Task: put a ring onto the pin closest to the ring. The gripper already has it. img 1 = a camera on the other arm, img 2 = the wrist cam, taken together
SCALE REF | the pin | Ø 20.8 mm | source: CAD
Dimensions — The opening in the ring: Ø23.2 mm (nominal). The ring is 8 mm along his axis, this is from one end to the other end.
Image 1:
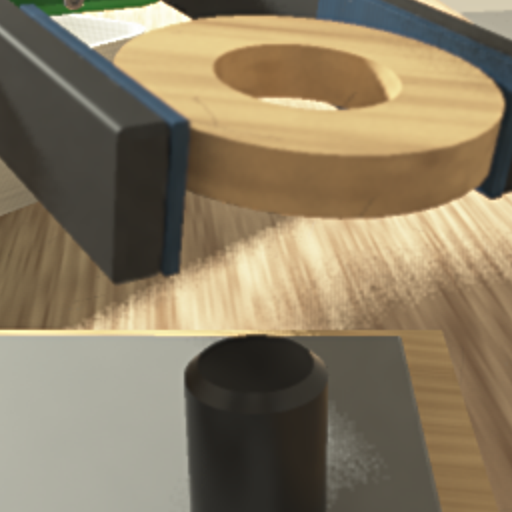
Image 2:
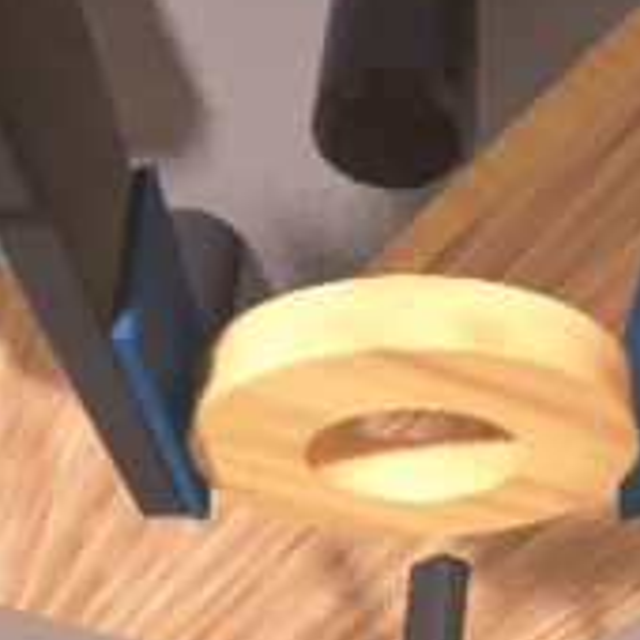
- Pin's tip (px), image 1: (255, 362)
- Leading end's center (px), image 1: (299, 131)
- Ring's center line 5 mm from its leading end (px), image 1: (303, 94)
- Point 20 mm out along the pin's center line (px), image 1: (253, 232)
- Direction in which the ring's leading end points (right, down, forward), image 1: [-0.07, 0.87, 0.49]
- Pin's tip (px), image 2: (393, 142)
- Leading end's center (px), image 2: (414, 393)
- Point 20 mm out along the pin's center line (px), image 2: (383, 261)
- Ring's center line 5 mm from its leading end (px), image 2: (414, 435)
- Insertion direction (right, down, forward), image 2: [0.04, -0.85, 0.52]
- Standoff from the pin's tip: 34.6 mm
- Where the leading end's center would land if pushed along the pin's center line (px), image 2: (425, 172)
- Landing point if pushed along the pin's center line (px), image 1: (298, 368)
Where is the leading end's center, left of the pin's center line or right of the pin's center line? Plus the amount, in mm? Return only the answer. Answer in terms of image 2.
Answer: Right, 4.3 mm
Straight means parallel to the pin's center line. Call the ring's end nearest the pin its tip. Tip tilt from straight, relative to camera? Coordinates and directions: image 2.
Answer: 8.3° toward the camera.
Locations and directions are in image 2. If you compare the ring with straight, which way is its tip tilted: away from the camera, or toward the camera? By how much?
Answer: Toward the camera, 8.3 degrees
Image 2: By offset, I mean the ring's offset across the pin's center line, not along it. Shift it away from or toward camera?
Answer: Toward
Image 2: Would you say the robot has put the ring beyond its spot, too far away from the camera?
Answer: Yes
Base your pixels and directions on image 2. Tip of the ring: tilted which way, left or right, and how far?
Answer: 2.8° to the left
